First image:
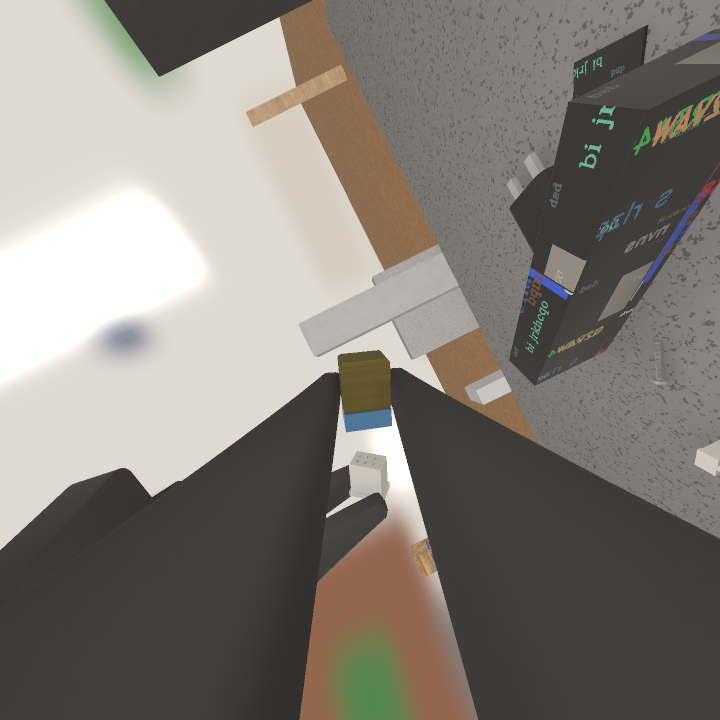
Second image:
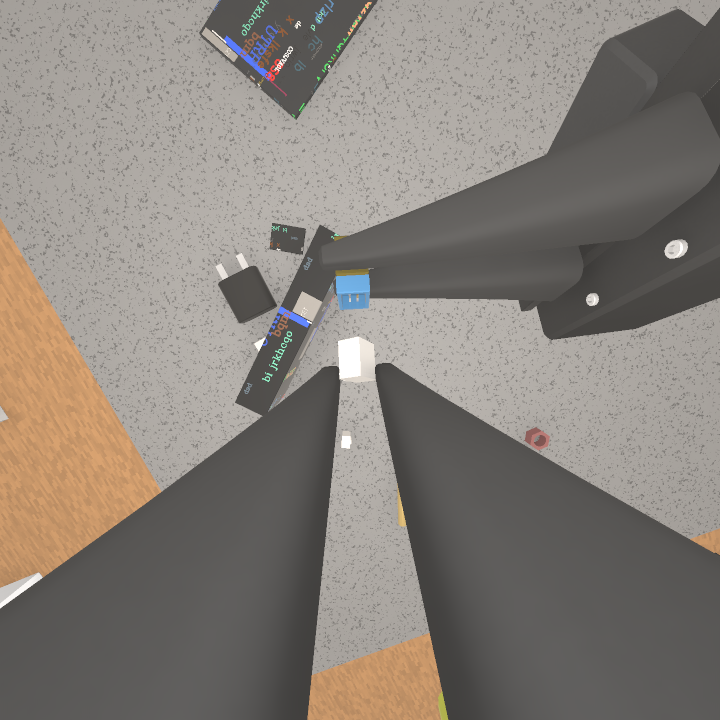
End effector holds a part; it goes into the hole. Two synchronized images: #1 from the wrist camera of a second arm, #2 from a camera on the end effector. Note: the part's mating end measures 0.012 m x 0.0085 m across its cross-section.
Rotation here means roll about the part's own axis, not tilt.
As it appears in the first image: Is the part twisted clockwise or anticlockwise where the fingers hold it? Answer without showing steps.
clockwise
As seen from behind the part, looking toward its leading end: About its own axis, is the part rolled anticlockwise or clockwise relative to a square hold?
anticlockwise
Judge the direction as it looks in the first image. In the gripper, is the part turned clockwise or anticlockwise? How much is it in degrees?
clockwise, 28 degrees
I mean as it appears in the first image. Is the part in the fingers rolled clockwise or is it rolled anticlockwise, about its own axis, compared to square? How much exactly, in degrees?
clockwise, 28 degrees
